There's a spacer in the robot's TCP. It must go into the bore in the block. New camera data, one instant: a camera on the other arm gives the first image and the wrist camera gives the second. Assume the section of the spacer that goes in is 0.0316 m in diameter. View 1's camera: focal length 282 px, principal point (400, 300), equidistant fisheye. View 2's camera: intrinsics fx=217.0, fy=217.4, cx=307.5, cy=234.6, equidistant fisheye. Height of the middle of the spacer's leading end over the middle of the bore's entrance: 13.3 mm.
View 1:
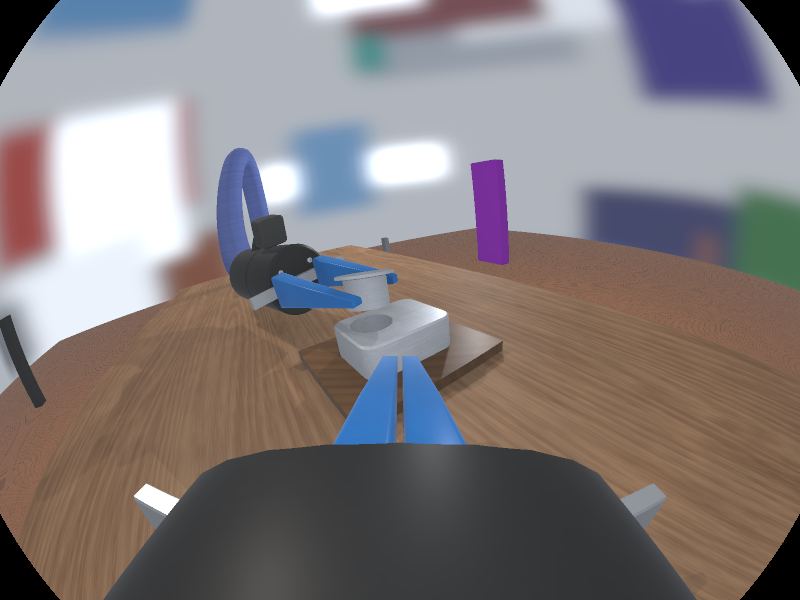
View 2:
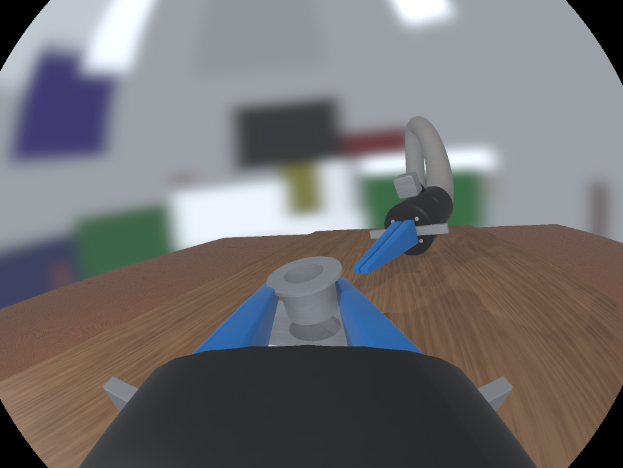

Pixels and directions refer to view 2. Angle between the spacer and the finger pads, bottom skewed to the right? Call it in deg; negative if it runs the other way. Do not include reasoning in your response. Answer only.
13
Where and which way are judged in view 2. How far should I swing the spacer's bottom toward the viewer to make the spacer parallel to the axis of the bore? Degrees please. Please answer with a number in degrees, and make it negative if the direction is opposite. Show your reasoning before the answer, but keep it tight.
If it were straight, the spacer would be seen about 62° from end-on
It's seen about 56° from end-on
Its tail end leans 62 - 56 = 6° toward the viewer, so its bottom points away from the viewer
Answer: 6
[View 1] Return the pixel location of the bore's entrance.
(371, 323)
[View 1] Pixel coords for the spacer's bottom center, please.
(368, 306)
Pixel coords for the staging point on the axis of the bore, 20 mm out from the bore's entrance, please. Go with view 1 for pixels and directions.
(366, 297)
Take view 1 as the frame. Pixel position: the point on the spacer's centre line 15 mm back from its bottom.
(365, 285)
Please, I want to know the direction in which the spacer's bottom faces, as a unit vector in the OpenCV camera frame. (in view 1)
[0.13, 0.98, 0.16]
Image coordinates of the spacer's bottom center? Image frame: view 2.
(312, 307)
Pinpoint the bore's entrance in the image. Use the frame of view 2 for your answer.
(314, 326)
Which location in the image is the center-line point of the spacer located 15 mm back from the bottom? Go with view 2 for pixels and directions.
(307, 287)
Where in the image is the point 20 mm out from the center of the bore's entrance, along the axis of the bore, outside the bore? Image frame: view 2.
(311, 297)
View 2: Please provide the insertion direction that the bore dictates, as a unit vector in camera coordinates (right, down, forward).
[0.10, 0.98, 0.15]
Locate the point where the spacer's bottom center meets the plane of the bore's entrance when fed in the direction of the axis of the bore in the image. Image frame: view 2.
(314, 326)
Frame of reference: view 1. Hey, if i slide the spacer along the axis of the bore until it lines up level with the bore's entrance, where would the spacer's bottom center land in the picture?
(371, 322)
